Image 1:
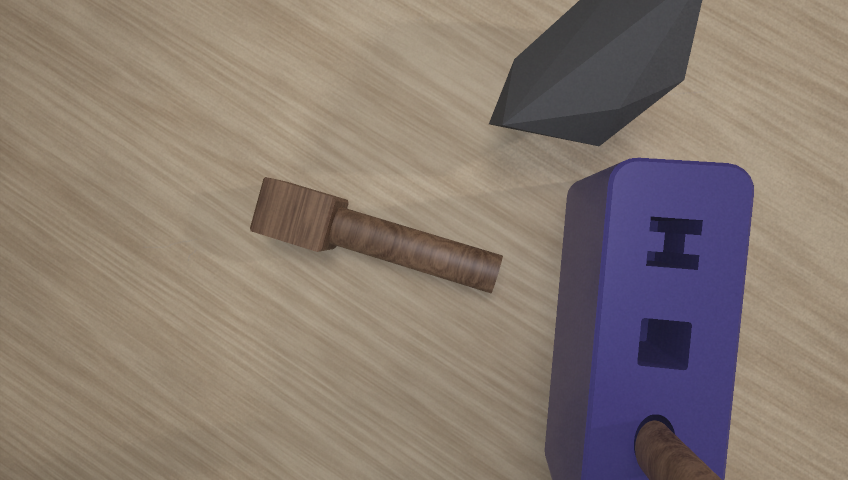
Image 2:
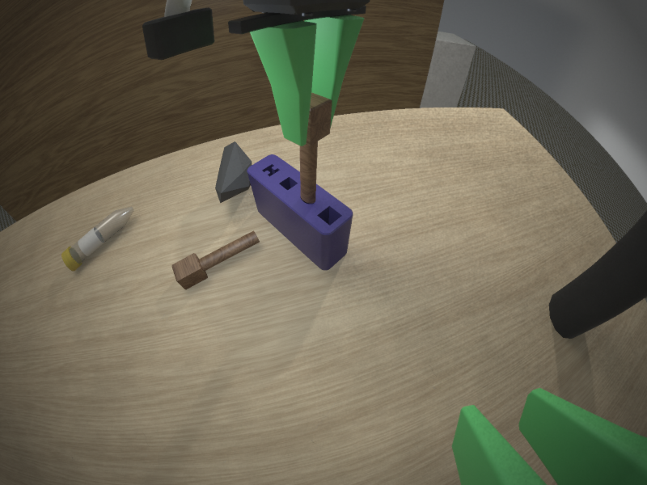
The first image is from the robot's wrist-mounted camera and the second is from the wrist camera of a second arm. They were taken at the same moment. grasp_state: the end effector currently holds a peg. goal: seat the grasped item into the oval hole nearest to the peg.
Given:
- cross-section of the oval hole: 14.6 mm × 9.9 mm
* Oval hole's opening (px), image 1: (654, 443)
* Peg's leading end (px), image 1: (654, 449)
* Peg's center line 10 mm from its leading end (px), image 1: (672, 469)
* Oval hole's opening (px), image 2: (307, 198)
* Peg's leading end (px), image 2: (308, 198)
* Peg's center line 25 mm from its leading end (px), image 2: (308, 175)
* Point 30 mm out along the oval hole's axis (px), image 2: (306, 171)
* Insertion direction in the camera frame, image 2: [-0.01, 0.53, 0.85]
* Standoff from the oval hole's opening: 2 mm
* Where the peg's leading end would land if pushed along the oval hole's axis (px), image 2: (308, 199)
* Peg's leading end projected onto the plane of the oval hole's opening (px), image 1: (652, 446)
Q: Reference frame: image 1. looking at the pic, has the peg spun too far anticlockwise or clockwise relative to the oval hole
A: anticlockwise
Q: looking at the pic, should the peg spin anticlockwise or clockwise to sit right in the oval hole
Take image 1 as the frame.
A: clockwise
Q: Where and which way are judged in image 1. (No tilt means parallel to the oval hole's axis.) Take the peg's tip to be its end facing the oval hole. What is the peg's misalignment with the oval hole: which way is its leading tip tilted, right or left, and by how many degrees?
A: Left, 3 degrees
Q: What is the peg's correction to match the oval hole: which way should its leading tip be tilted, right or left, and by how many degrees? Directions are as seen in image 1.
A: Right, 3 degrees
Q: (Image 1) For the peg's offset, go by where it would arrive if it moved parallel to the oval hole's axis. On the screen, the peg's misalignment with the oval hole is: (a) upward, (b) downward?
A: (b) downward
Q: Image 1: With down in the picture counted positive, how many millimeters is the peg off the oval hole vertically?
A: 1 mm
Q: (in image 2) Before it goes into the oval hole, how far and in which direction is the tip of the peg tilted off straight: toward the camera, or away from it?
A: 2° toward the camera
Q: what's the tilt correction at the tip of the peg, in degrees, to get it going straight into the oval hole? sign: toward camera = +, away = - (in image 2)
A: -2°
